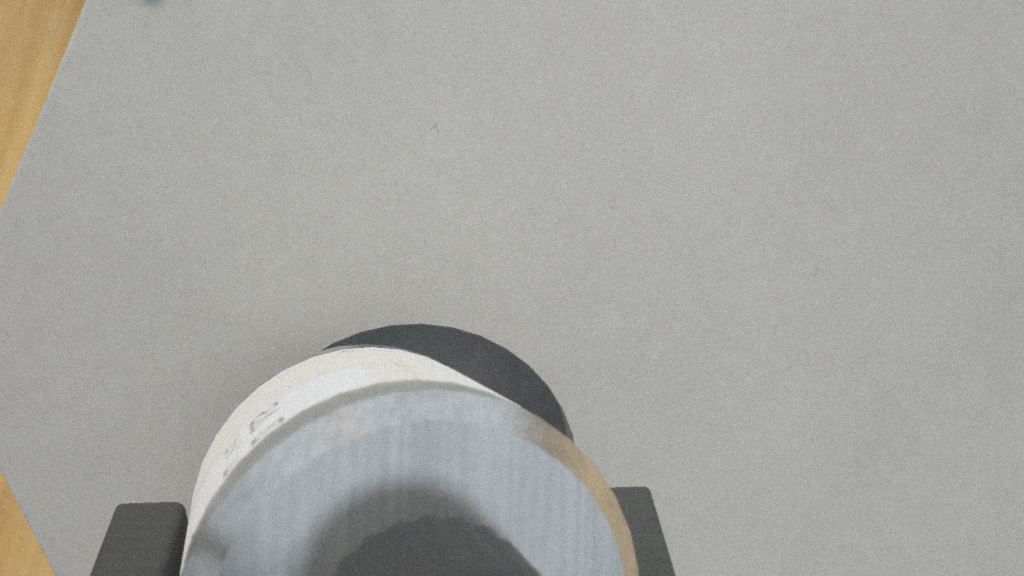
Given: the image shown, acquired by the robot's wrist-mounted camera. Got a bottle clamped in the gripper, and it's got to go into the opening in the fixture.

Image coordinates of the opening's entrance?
(413, 486)

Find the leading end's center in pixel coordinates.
(359, 499)

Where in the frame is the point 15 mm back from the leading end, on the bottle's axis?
(379, 538)

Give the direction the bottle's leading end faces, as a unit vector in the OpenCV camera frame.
[-0.29, -0.04, 0.96]

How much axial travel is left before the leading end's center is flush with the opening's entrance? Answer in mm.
5 mm

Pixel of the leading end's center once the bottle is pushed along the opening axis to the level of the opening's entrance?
(360, 480)

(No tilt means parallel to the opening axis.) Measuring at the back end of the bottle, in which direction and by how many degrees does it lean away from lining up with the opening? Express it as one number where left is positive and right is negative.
-9°

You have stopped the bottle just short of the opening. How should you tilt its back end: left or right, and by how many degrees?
Left, 9°

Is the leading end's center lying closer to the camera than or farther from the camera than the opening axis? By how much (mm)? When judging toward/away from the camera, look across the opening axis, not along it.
1 mm closer

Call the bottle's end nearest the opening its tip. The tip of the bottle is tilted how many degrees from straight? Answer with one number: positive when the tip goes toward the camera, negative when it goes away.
-10°

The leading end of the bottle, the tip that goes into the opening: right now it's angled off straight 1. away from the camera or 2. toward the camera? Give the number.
1

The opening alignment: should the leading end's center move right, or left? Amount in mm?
6 mm right

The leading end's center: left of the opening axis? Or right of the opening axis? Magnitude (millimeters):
6 mm left

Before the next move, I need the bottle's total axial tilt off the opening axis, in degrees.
14
